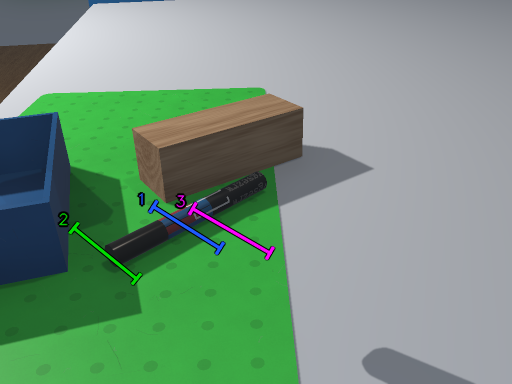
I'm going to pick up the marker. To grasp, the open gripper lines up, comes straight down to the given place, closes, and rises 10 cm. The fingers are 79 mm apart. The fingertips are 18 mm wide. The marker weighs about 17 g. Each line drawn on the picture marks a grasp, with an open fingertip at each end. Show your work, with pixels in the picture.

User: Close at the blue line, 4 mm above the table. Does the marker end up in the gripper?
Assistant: Open fingertips: (153, 206) and (219, 248)
Way in: clear.
The fingers overlap it by 12 mm from their tips.
Width at the pads: 15 mm
Once gripped, the pads press on it head-on.
Weight: about 17 g
Center of mass: (194, 213), 12 mm horizontally from the middle of where it's gripped
The pads can hold that.
Answer: Yes
